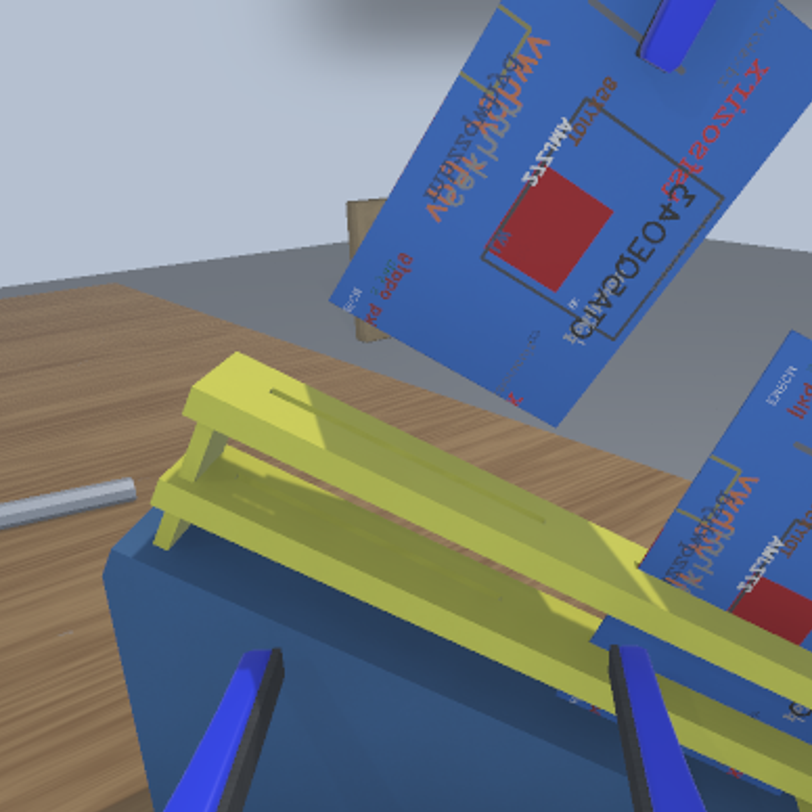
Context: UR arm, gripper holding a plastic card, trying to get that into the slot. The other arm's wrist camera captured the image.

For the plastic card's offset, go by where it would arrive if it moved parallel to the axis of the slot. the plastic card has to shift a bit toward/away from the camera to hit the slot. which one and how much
toward, 24.3 mm

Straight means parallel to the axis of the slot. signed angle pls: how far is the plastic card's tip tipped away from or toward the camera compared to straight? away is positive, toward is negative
+5°

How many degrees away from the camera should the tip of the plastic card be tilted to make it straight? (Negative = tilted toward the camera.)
-5°

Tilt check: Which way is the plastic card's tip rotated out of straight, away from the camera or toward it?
The tip is rotated 5° away from the camera.

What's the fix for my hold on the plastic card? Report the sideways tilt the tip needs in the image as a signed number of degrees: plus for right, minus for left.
8°

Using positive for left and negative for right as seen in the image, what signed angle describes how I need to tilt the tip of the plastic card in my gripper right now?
-8°

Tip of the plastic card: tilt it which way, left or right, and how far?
8° to the right

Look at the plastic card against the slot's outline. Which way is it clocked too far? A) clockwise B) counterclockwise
B
